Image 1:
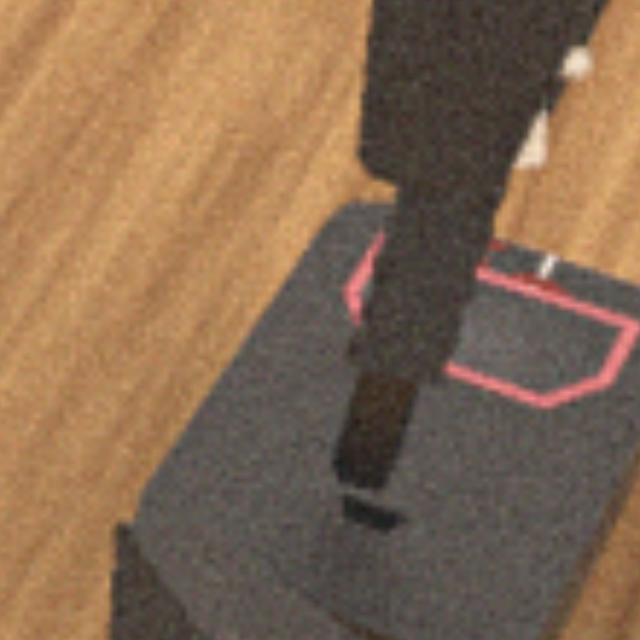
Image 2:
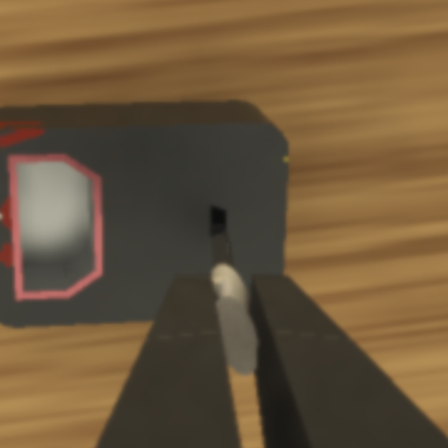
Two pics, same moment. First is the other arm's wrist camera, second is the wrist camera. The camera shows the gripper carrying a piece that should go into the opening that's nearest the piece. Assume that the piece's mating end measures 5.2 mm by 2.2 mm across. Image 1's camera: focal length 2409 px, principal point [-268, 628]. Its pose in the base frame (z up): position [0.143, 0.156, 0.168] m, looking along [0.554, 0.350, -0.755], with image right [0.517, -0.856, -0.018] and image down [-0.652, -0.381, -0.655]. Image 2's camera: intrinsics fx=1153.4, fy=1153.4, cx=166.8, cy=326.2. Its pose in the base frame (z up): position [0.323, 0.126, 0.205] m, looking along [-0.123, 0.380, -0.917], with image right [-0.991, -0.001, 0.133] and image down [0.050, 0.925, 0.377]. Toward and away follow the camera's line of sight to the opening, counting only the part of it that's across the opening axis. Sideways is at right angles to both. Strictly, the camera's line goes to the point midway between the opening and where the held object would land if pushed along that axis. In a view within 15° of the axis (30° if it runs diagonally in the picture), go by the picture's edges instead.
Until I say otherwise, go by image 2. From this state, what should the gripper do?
Tilt the piece's rear end 6.2° right and 4.5° away from the camera, pivoting on its tip. Roll it 17.0° clockwise, as seen from its rear end. Shift the piece 0.8 mm right and 1.3 mm toward the camera. Then push it straight in.
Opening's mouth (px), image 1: [369, 514]
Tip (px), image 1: [359, 480]
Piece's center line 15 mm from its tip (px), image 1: [405, 334]
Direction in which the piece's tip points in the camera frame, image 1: [-0.06, 0.73, 0.68]
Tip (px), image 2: [221, 235]
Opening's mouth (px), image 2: [218, 221]
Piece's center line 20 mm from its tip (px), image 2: [226, 274]
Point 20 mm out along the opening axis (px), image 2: [240, 259]
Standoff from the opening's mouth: 3.3 mm
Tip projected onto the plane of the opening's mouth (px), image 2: [217, 229]
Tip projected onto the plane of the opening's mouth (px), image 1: [352, 508]
